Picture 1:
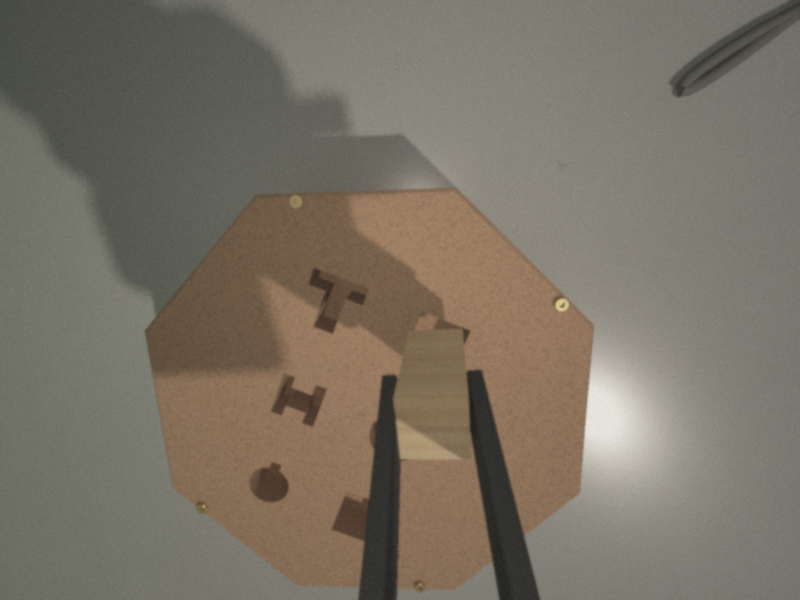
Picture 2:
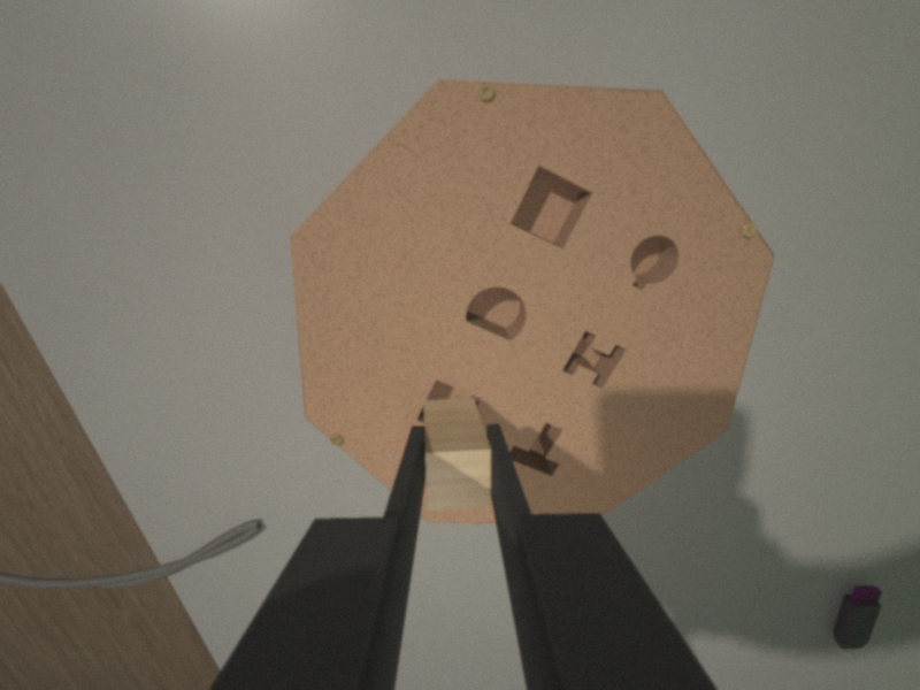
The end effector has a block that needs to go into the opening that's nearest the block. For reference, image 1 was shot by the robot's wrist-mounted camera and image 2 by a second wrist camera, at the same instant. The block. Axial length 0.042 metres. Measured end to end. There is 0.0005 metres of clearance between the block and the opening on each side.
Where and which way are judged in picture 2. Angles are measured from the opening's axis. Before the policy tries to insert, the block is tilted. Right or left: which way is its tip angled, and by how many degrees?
Left, 4 degrees
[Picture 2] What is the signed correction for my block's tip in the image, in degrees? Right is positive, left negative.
4°
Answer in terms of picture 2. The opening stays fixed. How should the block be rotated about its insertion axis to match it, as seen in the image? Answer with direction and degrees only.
clockwise 26 degrees
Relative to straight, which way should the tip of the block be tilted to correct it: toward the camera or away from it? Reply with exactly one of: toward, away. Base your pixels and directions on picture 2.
toward
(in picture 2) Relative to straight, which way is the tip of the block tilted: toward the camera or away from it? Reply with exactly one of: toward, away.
away
